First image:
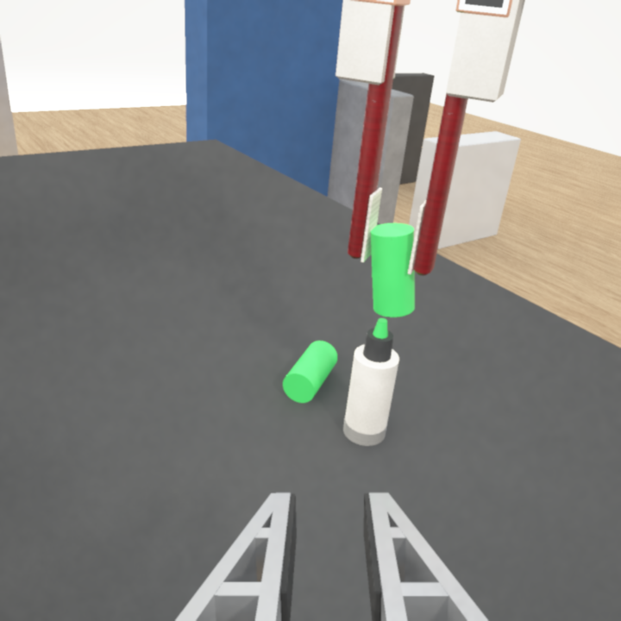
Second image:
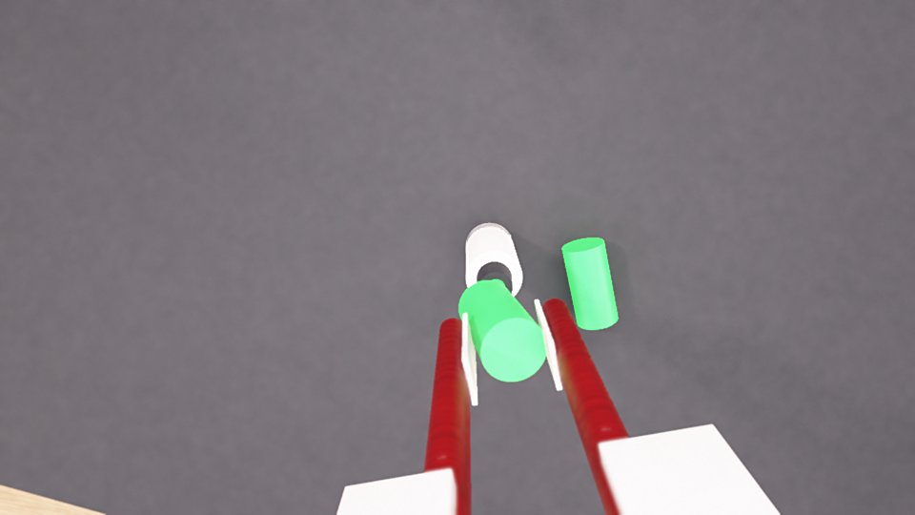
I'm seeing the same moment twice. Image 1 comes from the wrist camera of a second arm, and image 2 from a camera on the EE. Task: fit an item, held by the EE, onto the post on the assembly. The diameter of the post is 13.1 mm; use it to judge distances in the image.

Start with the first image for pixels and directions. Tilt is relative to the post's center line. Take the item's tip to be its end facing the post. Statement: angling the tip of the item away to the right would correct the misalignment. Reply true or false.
false
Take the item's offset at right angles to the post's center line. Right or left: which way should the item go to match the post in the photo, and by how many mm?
Left, 4.0 mm
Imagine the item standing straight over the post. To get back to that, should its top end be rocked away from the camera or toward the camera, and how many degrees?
Toward the camera, 1.7 degrees.
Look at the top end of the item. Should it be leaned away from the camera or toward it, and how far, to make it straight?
Toward the camera, 1.7 degrees
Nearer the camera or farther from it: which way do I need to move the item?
Farther from it.
